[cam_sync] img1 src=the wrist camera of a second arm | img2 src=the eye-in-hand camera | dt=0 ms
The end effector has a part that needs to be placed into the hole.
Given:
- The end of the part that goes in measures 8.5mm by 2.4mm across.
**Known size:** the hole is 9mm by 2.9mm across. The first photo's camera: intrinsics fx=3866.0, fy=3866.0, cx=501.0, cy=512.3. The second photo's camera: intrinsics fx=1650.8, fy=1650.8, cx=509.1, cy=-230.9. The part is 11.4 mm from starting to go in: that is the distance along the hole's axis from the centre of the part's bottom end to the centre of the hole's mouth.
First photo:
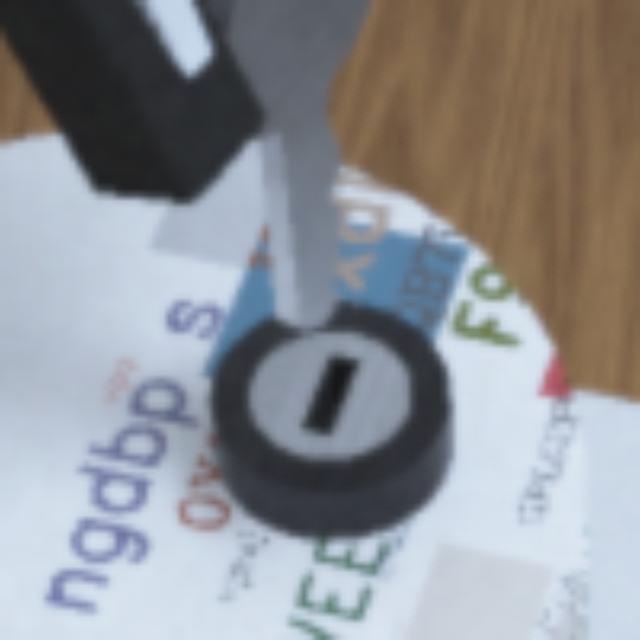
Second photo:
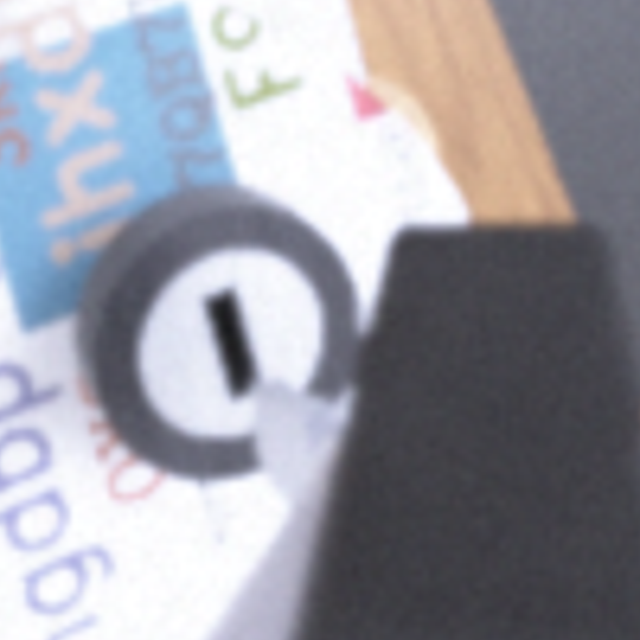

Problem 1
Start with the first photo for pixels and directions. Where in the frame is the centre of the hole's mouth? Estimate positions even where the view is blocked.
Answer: (330, 395)

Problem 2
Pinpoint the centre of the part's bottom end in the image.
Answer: (317, 312)

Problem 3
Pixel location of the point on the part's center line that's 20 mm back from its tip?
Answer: (303, 159)

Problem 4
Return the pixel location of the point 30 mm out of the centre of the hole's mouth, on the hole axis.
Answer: (311, 171)

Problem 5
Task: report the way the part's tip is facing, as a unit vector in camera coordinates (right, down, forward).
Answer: [0.02, 0.60, 0.80]

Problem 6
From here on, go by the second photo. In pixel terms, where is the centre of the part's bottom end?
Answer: (267, 397)

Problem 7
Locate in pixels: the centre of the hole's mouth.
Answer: (232, 343)

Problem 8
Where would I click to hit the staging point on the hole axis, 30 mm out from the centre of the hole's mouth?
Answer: (362, 498)

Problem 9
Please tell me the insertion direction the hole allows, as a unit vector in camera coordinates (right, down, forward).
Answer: [-0.42, -0.01, 0.91]

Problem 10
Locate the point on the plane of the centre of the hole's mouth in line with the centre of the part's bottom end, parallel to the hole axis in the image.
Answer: (225, 346)

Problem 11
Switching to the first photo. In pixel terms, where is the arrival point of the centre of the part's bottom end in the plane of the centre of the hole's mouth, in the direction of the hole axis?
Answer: (324, 393)

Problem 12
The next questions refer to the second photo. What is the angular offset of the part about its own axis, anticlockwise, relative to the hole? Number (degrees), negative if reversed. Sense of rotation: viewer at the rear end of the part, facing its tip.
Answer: -15.9

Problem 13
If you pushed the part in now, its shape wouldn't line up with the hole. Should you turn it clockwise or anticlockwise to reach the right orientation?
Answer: Turn it anticlockwise.

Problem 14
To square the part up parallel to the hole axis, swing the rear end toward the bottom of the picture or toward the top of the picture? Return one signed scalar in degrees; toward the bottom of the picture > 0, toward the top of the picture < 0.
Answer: 0.0
